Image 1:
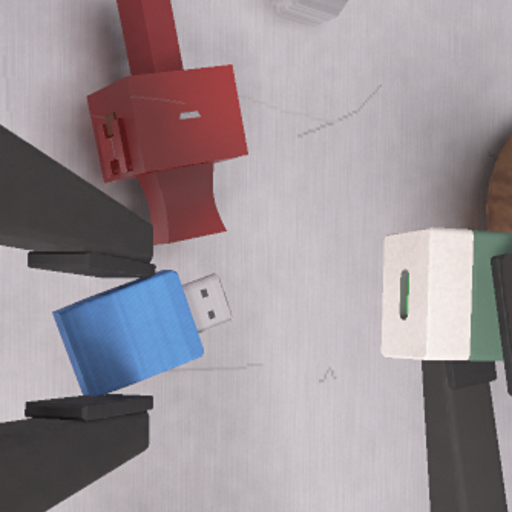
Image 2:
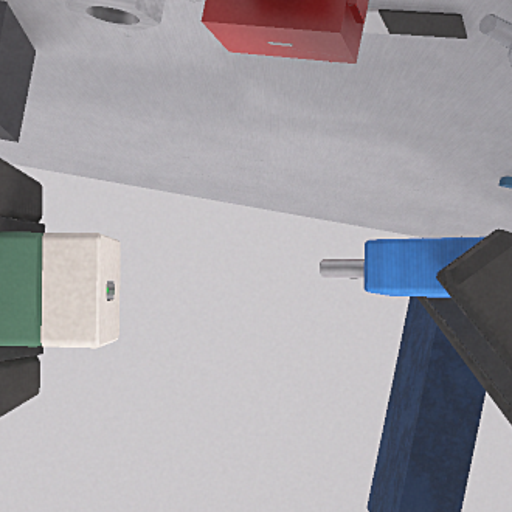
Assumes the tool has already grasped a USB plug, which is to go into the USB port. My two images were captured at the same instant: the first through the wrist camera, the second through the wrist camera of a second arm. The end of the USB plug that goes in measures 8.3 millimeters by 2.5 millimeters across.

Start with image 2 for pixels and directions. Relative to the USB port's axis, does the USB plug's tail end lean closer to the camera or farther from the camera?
closer
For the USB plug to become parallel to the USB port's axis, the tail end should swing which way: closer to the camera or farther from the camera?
farther
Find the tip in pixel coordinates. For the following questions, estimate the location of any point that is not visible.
(328, 269)
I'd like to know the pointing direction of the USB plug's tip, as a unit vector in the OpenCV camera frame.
[-0.86, -0.01, 0.50]
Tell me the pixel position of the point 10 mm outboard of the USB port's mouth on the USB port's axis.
(178, 291)
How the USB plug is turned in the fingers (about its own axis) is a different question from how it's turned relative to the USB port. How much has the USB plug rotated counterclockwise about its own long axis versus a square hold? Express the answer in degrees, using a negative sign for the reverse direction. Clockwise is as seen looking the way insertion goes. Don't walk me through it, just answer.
-3
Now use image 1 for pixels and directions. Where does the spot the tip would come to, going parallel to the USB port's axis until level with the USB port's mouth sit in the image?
(394, 302)
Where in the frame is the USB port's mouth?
(404, 294)
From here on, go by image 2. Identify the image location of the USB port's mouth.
(110, 290)
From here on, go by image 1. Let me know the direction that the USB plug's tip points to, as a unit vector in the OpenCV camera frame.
[0.89, -0.36, 0.29]
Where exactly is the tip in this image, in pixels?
(223, 296)
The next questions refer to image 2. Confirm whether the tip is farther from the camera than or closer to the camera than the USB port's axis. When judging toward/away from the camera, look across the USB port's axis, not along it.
closer
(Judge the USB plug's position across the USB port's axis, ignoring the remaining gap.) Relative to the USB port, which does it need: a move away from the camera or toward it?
away
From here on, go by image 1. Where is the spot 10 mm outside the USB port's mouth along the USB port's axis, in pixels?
(351, 292)
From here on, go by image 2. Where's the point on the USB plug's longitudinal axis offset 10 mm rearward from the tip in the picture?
(399, 269)
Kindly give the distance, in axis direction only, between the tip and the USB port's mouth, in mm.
31
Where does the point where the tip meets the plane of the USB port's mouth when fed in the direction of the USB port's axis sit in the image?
(109, 266)
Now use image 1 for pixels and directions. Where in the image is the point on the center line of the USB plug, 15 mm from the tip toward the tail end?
(139, 329)
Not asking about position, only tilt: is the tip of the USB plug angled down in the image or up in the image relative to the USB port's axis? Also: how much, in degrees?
22° up
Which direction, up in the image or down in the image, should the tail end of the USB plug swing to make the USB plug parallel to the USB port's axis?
up
